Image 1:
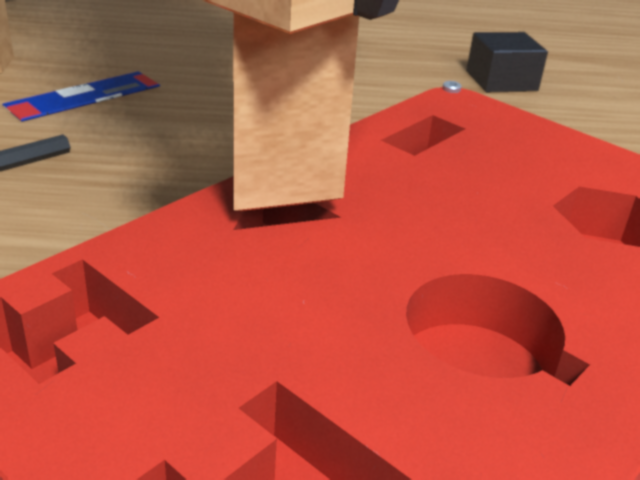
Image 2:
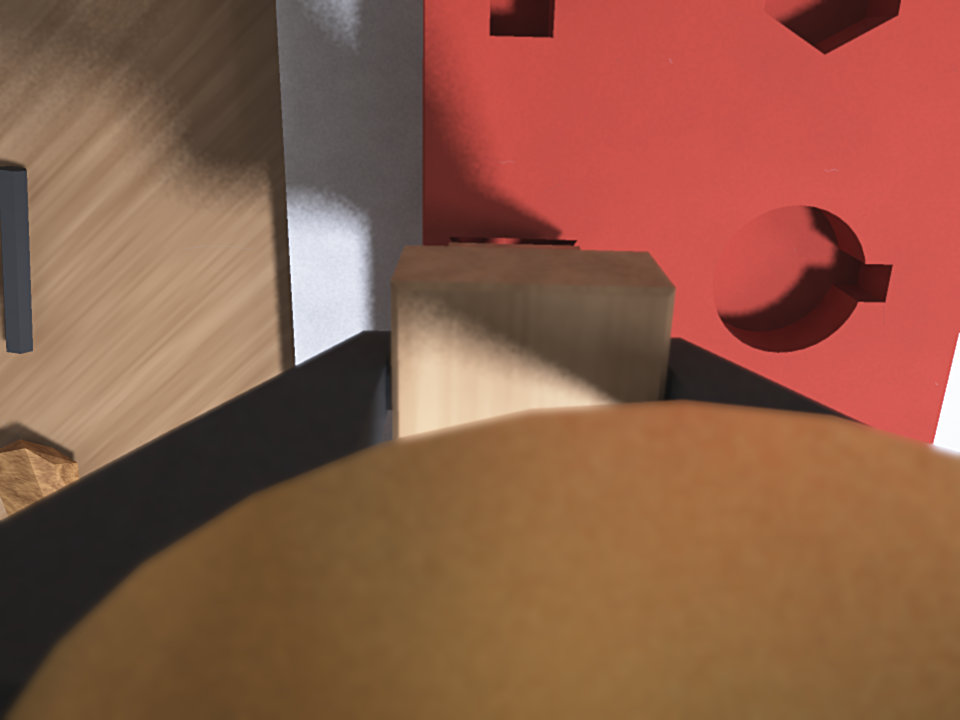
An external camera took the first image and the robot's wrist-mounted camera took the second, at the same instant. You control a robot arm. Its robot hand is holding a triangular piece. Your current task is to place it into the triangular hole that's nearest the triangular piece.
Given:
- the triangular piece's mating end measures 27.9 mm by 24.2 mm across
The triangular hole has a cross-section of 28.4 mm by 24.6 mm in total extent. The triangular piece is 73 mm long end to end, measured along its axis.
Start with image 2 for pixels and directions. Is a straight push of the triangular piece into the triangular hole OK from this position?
Yes. It's lined up and straight, so push it straight in.
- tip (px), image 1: (280, 191)
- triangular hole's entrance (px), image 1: (279, 206)
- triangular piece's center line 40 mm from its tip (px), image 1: (286, 39)
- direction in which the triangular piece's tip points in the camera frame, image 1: [-0.06, 0.83, 0.56]
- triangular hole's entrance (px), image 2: (511, 274)
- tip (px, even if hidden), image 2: (512, 279)
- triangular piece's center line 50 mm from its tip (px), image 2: (521, 359)
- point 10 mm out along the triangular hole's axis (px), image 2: (513, 286)
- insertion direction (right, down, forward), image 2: [0.00, -0.35, 0.94]
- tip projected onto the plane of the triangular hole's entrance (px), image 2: (512, 274)
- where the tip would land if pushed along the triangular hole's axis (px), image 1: (280, 206)
